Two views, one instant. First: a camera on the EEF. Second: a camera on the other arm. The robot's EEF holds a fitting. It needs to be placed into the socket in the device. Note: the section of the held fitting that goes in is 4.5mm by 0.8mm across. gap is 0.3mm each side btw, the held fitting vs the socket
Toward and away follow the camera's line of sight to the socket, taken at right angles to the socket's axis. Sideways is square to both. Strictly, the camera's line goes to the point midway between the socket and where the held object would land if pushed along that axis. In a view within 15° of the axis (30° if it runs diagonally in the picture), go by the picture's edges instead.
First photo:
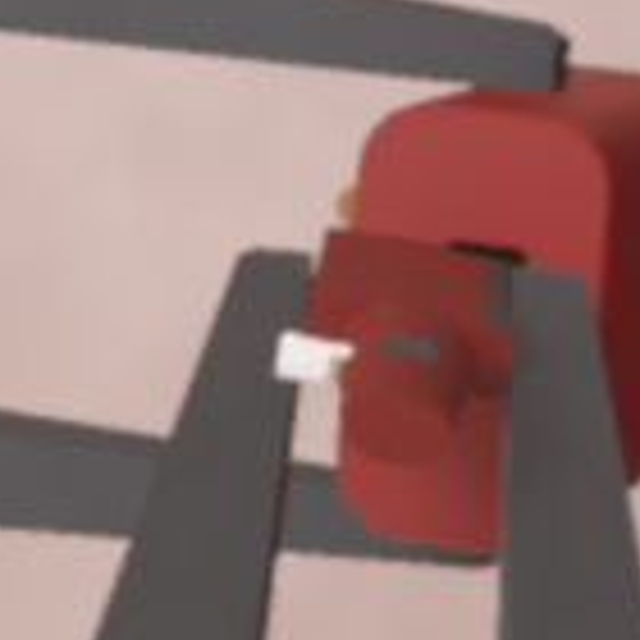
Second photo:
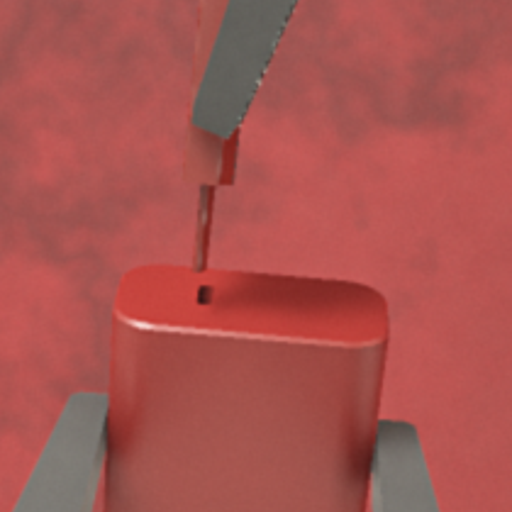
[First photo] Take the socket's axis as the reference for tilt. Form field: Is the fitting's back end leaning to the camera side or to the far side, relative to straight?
The back end leans 15° to the camera side.
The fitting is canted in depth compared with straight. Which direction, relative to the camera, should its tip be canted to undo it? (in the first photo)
Toward the camera
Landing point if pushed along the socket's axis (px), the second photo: [196, 307]
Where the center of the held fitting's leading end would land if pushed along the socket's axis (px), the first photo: [434, 238]
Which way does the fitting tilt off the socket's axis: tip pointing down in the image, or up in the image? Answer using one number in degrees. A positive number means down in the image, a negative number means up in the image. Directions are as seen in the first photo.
-10
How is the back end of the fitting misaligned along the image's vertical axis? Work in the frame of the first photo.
Tilted down
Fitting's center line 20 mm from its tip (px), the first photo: [408, 317]
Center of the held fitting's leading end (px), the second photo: [199, 271]
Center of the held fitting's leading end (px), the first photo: [414, 247]
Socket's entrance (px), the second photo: [204, 294]
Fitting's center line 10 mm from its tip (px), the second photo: [210, 165]
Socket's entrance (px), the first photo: [486, 256]
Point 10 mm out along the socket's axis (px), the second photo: [212, 198]
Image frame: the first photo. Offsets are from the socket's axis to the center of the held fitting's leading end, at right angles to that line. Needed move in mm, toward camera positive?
2.6 mm
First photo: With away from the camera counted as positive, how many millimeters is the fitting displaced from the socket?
2.6 mm
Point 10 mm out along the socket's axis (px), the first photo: [432, 279]
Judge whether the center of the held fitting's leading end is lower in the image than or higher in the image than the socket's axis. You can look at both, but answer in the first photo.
Higher
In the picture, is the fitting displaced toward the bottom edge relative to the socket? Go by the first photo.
No
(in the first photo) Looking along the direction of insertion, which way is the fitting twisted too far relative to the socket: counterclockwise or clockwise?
clockwise
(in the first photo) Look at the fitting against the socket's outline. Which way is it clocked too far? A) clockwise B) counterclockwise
A
